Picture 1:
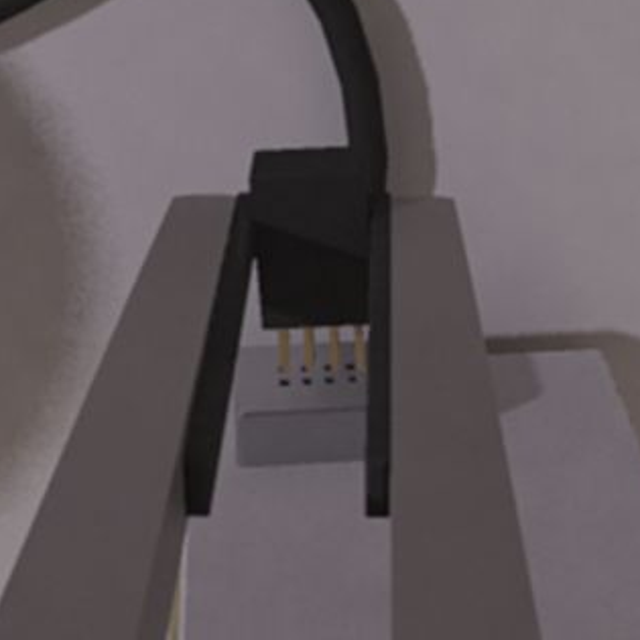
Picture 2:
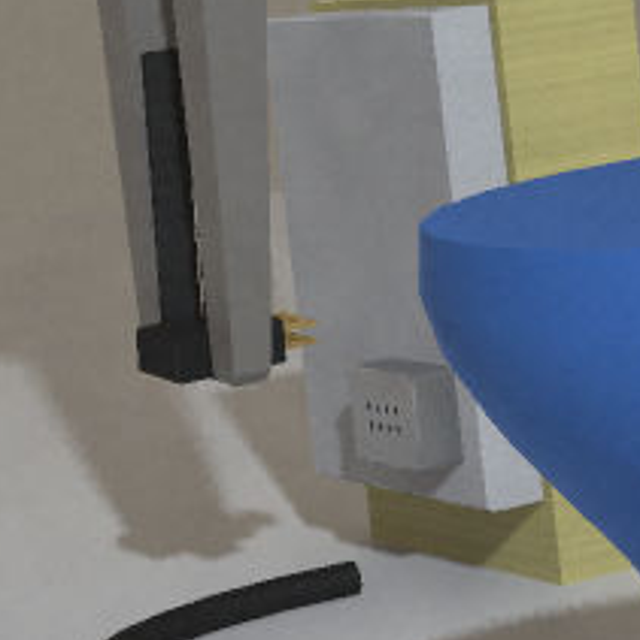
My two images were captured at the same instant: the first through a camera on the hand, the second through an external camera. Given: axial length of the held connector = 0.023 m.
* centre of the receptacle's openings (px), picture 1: [318, 374]
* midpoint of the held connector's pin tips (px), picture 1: [323, 363]
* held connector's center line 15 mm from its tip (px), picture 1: [313, 232]
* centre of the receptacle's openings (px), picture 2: [382, 418]
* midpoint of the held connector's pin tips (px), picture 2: [301, 326]
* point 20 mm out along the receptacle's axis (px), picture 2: [257, 445]
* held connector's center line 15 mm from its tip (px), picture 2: [207, 345]
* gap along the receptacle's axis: 11.3 mm
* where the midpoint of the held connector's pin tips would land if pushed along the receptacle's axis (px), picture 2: [371, 313]
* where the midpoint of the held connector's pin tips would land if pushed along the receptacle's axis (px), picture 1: [324, 456]
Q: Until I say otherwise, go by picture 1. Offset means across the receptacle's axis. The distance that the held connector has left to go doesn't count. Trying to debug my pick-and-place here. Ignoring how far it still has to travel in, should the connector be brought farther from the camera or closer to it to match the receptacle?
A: Farther
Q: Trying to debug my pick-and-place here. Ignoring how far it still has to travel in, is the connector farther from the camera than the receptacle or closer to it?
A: Closer
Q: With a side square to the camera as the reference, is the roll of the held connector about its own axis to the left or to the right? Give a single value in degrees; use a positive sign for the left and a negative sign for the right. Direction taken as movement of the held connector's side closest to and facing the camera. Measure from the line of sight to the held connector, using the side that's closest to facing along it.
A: 5
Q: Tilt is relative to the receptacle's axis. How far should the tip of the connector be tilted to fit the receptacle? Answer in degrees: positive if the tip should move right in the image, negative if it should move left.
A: -3°
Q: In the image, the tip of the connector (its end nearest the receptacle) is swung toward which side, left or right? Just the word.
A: right
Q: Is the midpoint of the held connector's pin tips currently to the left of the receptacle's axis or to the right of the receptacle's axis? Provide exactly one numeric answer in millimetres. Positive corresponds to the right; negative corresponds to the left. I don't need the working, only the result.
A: 0.6
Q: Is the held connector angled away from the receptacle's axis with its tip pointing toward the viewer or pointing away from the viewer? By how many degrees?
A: 0°
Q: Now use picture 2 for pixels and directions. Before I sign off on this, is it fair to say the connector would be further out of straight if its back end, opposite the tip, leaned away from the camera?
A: No
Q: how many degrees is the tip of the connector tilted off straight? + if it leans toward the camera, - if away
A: -3°
